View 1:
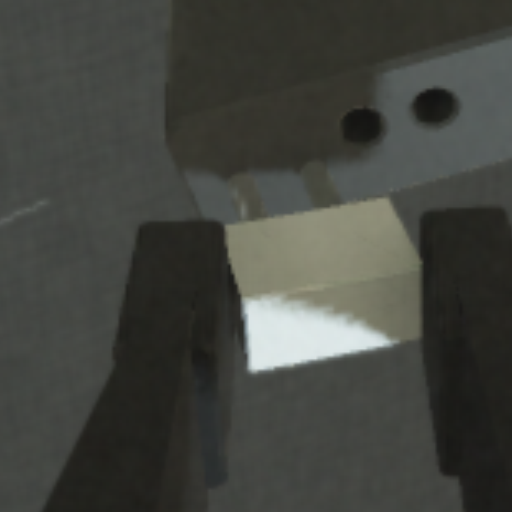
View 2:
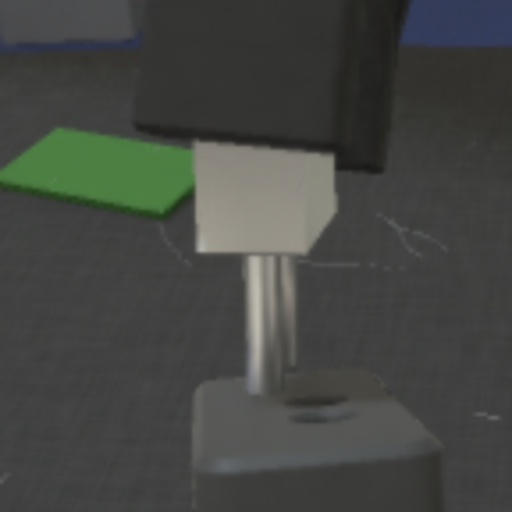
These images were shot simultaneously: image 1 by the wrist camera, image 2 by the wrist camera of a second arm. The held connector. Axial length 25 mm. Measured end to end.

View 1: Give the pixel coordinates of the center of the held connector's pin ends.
(277, 179)
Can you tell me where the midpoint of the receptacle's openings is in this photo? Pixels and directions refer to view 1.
(398, 118)
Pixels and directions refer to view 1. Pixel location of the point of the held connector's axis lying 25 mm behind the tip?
(335, 321)
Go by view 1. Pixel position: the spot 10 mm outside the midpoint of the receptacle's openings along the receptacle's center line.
(411, 176)
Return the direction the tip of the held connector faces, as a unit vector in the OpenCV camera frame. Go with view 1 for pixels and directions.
[-0.22, -0.39, 0.89]
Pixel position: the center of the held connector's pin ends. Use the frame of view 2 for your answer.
(274, 376)
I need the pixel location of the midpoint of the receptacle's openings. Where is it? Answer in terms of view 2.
(319, 408)
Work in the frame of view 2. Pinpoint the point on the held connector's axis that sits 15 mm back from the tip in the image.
(270, 210)
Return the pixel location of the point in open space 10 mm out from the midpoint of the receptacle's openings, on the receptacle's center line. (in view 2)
(310, 282)
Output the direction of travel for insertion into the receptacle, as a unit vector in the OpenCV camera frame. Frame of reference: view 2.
[0.08, 0.99, 0.11]
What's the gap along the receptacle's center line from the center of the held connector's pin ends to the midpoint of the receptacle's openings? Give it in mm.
1.1 mm
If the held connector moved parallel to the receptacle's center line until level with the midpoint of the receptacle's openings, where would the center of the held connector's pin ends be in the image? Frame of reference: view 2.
(275, 387)
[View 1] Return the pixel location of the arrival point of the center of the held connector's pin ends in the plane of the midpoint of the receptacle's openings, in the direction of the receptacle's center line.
(277, 172)
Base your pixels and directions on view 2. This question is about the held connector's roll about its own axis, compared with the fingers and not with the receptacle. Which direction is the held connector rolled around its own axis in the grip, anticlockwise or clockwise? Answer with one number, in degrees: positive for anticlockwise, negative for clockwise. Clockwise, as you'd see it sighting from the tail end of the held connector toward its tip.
+0.3
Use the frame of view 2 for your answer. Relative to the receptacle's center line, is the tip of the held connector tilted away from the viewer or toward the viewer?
away
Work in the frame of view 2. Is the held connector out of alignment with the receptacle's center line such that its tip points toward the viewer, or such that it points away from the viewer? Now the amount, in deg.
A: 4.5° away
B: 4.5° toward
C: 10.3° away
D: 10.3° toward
C
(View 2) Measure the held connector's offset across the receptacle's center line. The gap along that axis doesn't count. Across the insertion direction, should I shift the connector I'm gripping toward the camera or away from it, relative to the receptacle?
I should shift it toward the camera.
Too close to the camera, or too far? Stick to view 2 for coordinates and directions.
Too far.
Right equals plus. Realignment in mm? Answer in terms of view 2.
3.6 mm
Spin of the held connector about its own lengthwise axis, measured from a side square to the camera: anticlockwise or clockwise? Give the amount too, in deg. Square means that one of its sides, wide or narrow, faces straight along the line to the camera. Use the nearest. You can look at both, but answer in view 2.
clockwise, 10.7°
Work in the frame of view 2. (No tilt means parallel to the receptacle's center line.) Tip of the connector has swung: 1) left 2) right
1
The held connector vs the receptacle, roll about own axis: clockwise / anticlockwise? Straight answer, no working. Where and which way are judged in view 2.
clockwise
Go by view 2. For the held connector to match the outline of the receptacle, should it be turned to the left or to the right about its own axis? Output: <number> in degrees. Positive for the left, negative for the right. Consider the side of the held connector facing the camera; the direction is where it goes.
-13.7
